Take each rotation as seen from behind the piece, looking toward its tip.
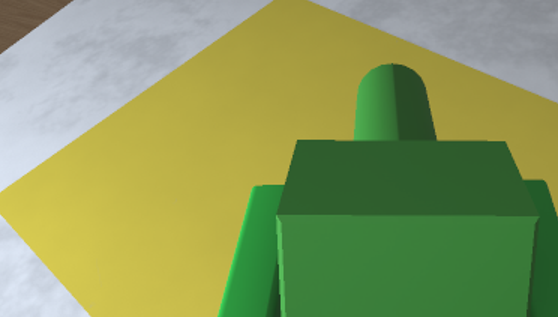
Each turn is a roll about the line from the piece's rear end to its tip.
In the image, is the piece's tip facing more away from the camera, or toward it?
Away

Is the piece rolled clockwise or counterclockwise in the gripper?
Clockwise
